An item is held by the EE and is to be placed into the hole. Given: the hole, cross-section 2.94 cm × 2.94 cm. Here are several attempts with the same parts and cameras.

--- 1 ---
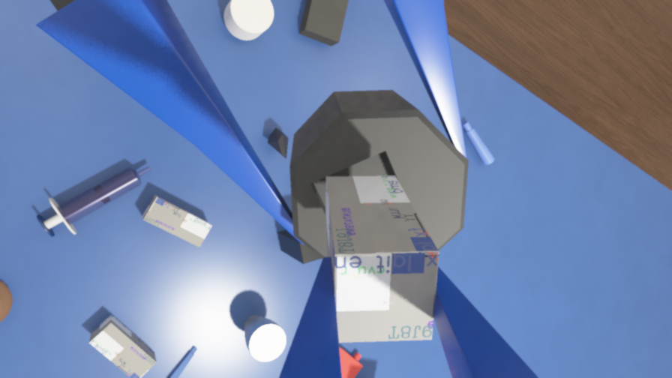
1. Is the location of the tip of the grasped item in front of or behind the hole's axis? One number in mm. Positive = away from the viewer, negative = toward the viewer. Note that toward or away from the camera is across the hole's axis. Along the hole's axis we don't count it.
-3

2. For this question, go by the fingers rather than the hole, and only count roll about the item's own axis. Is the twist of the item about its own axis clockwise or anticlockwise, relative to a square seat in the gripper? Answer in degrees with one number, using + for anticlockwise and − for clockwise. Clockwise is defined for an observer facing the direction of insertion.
0
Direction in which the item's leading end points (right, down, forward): [-0.06, -0.33, 0.94]
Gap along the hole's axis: 11 mm

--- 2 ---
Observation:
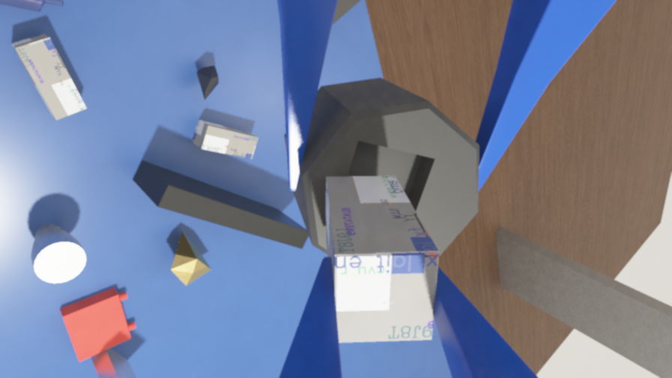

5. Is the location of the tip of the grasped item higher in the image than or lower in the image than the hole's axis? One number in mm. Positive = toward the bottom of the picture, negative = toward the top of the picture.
+4

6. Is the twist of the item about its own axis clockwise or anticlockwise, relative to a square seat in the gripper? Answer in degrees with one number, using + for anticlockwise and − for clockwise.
0
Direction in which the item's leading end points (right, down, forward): [-0.06, -0.33, 0.94]
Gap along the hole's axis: 5 mm

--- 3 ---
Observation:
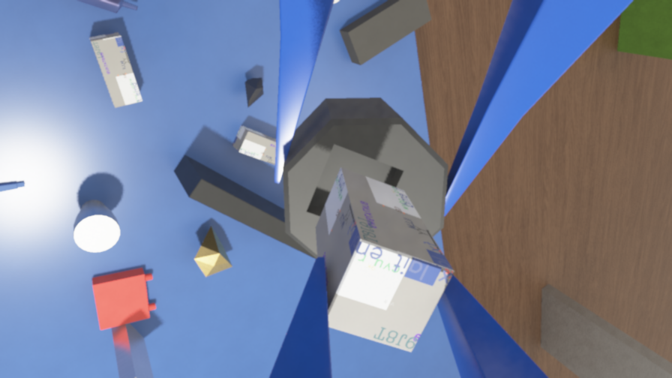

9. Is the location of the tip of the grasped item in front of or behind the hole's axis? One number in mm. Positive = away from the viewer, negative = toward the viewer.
-2

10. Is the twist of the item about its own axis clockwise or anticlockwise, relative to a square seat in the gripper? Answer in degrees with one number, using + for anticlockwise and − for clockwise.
-22
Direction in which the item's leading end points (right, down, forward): [-0.07, -0.32, 0.94]
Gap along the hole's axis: 24 mm
